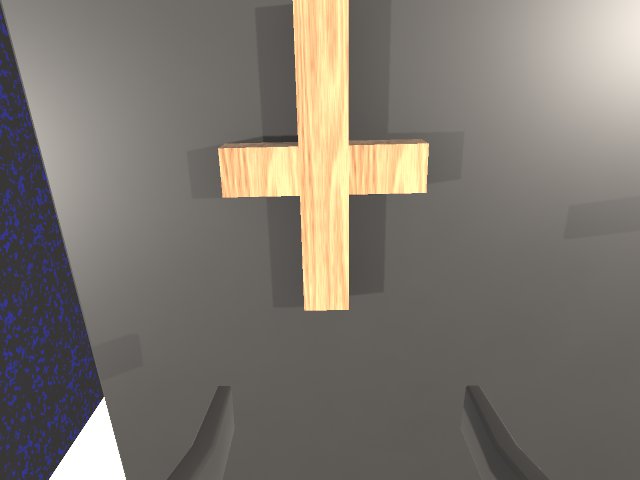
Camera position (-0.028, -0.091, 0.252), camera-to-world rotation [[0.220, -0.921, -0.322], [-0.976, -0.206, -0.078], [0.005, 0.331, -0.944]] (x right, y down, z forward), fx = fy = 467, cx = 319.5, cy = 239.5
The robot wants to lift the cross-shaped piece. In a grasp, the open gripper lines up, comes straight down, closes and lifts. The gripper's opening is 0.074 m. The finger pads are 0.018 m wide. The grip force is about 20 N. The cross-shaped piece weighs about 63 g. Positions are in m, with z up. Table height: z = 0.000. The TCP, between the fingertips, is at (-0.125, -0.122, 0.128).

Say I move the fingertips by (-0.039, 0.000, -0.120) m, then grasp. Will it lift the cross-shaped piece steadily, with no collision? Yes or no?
No

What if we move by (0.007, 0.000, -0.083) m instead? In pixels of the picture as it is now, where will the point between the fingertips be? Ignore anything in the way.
(340, 281)

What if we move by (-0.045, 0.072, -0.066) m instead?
(170, 363)

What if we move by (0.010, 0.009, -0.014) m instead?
(327, 352)

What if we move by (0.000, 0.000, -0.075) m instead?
(338, 302)

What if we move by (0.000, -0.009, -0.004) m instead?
(373, 406)

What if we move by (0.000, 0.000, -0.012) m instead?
(346, 385)

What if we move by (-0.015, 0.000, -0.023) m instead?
(335, 400)

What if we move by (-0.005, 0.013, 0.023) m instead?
(304, 470)
